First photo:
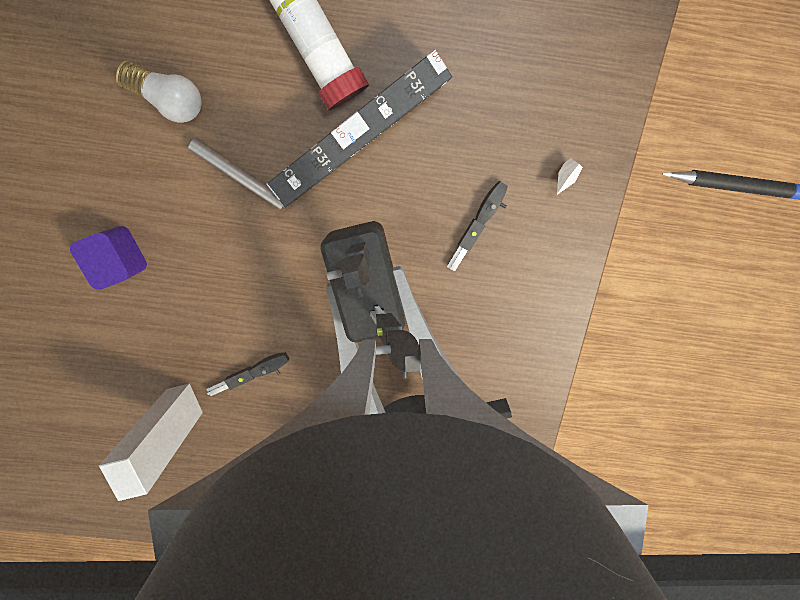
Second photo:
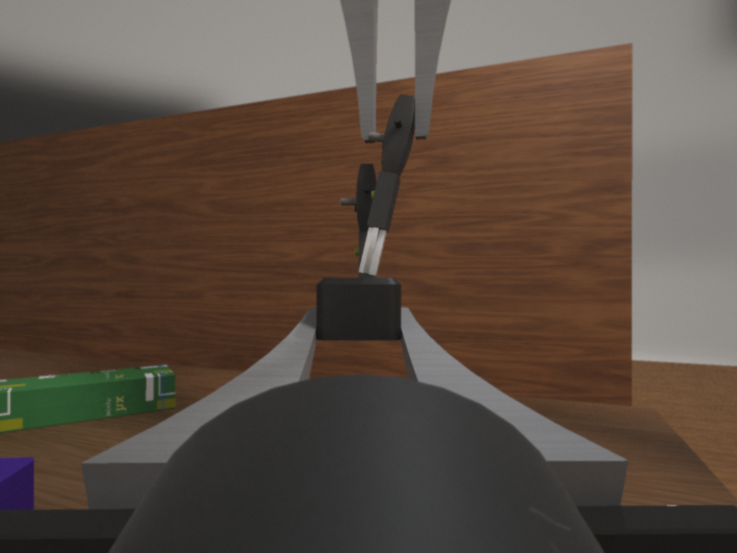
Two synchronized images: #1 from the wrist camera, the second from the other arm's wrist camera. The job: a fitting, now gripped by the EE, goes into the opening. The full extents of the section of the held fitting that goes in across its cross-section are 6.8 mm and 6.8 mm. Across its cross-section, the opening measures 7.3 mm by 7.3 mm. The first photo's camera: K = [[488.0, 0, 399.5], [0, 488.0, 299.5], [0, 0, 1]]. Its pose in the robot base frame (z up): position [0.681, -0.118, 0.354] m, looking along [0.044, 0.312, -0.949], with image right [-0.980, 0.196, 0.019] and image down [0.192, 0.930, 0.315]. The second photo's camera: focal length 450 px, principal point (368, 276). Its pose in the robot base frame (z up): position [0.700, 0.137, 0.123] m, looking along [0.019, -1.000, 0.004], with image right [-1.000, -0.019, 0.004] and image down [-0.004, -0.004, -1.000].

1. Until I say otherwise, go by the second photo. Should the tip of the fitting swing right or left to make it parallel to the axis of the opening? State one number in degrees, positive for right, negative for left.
13
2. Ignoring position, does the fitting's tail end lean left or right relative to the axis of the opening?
right
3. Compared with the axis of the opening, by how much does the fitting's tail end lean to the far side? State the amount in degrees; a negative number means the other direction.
0
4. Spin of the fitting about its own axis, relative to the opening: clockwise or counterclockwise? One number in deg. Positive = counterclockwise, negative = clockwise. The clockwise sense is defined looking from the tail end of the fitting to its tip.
-14
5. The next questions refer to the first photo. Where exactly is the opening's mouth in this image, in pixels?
(376, 311)
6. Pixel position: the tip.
(376, 312)
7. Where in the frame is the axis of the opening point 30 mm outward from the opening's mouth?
(374, 332)
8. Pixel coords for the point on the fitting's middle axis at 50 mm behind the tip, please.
(399, 345)
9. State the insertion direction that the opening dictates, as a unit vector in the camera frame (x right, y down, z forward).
[-0.01, -0.29, 0.96]
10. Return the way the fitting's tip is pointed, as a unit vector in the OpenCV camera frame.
[-0.23, -0.23, 0.94]
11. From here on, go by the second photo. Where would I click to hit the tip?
(367, 274)
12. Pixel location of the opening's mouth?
(367, 278)
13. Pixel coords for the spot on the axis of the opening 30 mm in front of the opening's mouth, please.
(367, 202)
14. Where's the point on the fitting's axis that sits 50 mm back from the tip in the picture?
(396, 150)
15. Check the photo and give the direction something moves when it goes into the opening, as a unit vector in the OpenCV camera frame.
[0.00, 1.00, -0.03]
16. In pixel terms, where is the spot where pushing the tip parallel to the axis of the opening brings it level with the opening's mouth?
(367, 278)
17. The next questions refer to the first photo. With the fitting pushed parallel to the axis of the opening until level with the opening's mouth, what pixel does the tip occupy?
(376, 311)
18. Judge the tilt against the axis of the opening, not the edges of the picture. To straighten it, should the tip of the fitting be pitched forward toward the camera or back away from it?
The tip should be pitched forward toward the camera.
